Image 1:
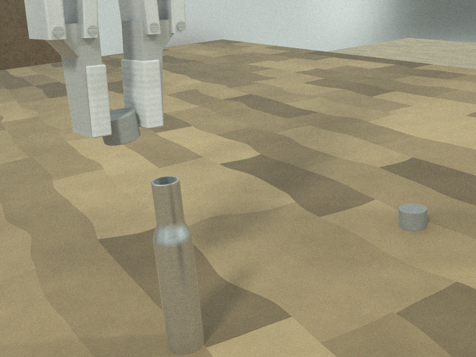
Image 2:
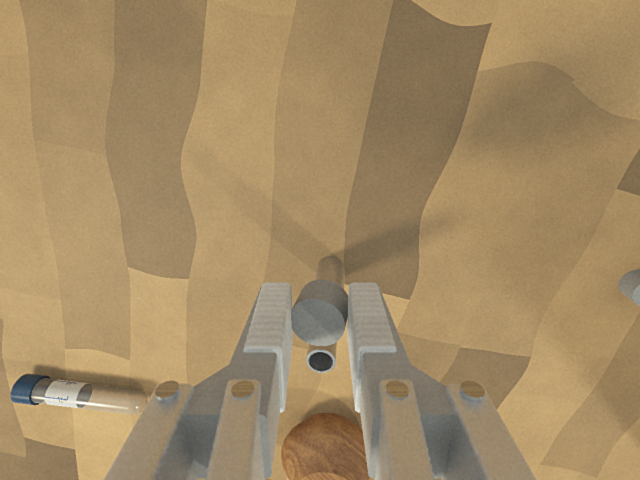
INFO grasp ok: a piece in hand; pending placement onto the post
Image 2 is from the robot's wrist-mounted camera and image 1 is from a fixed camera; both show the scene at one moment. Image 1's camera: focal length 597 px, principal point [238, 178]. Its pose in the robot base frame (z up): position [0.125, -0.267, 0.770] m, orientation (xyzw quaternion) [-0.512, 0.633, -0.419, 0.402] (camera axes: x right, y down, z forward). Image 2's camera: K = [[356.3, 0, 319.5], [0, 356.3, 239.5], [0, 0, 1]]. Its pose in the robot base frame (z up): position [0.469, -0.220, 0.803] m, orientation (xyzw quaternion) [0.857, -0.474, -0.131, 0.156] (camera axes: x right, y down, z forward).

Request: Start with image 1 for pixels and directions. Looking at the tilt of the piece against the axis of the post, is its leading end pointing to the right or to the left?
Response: Right
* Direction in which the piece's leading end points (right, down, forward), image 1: [0.17, 0.90, 0.41]
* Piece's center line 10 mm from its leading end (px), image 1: [117, 119]

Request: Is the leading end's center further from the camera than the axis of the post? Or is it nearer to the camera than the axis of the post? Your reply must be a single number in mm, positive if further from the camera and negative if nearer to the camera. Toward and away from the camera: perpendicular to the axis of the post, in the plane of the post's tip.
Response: 34.1

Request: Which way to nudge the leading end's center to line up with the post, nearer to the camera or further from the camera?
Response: Nearer
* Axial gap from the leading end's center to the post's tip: 12.6 mm
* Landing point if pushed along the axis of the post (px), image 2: [326, 283]
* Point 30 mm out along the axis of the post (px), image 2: [314, 423]
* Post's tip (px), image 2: [320, 361]
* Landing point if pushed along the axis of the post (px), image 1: [126, 163]
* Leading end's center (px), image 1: [122, 138]

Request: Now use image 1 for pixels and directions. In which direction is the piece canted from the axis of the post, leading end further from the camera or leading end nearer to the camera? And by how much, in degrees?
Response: 4° further

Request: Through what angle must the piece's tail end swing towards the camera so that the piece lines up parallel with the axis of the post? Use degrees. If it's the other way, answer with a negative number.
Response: -4
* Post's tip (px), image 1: [165, 180]
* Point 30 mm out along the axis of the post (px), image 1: [156, 113]
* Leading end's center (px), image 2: [324, 301]

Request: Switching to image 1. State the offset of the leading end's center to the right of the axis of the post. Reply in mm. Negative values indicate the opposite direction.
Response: -16.5
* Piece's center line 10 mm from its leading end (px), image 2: [318, 318]
